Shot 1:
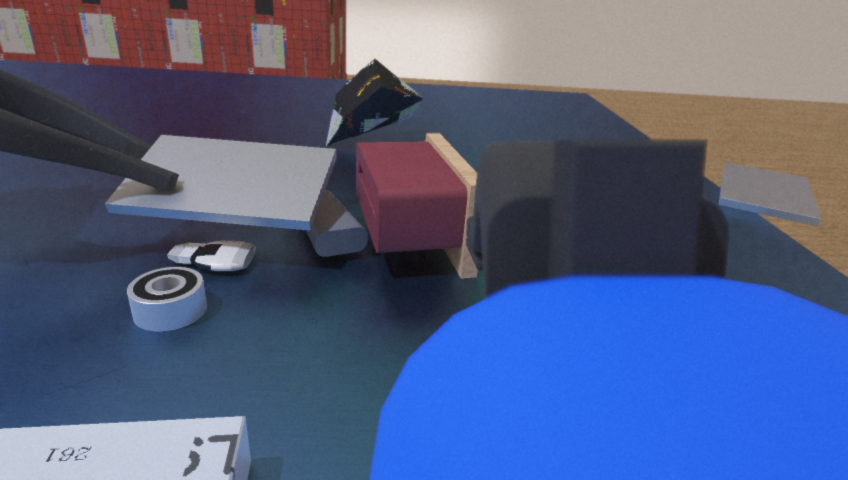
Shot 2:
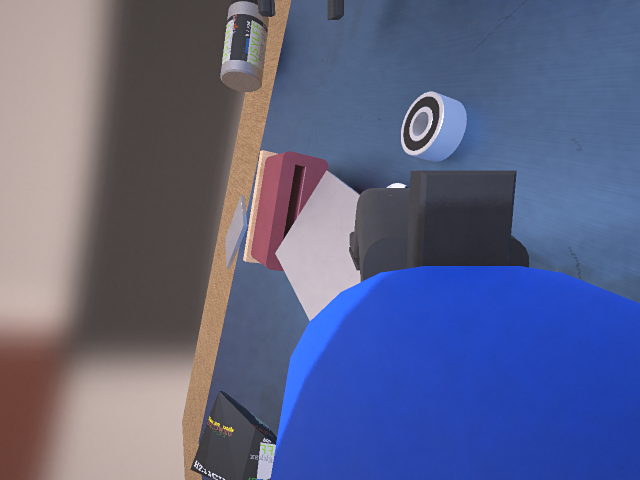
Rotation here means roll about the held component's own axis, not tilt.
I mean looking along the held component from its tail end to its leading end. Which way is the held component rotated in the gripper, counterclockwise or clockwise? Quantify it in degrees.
28.3° clockwise
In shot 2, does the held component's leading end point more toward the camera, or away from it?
Away
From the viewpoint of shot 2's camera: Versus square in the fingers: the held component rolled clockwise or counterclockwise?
Clockwise
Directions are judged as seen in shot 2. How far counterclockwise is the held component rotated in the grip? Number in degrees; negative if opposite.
-28.3
